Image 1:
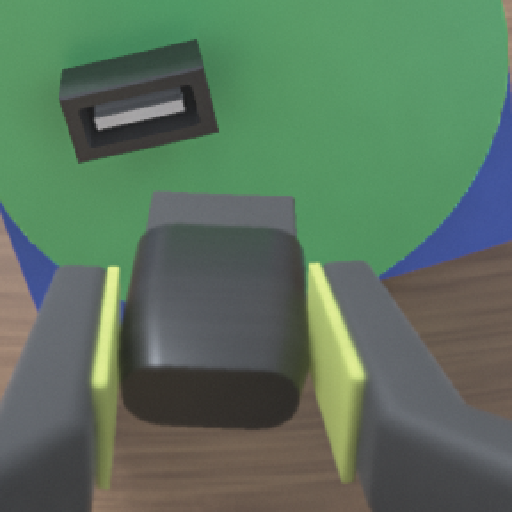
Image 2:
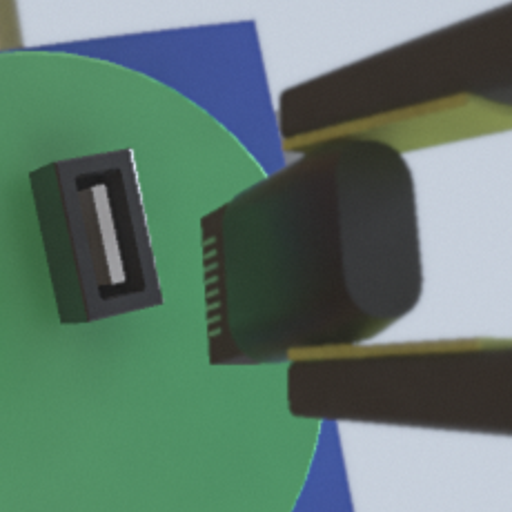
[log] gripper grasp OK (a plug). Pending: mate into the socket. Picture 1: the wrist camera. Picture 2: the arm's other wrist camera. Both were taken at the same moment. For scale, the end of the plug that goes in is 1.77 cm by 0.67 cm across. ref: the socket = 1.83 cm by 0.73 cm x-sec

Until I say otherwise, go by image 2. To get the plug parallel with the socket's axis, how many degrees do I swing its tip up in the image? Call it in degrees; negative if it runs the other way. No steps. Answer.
+8
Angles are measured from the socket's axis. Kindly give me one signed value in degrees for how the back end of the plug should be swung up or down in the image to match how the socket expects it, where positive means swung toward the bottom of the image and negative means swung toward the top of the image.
+8°
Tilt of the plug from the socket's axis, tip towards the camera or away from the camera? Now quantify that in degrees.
away, 1°
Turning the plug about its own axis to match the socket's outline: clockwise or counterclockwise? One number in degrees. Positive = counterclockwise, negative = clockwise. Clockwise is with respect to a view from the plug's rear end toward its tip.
+13
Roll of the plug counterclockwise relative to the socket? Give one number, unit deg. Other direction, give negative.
-13
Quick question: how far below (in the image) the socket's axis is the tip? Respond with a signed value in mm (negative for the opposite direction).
+9.8
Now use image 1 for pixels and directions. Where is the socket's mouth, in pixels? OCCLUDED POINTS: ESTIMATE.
x=139, y=117
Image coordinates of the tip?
x=222, y=214
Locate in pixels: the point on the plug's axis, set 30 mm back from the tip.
x=211, y=380
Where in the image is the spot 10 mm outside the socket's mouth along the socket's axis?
x=141, y=146
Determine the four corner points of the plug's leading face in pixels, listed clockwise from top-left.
x=152, y=189, x=294, y=194, x=291, y=237, x=152, y=232
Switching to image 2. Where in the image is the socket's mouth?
x=110, y=233
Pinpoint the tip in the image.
x=229, y=291
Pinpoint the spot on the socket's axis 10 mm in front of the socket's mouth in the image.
x=138, y=226
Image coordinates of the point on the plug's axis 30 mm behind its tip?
x=365, y=234
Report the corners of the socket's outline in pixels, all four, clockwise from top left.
x=73, y=175, x=120, y=166, x=146, y=290, x=100, y=301
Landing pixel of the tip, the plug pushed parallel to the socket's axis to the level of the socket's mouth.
x=123, y=301
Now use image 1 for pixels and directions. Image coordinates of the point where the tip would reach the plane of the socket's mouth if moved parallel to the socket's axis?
x=200, y=104
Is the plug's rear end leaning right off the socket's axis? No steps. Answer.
no
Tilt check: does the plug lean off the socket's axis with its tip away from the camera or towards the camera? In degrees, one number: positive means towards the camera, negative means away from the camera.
+1
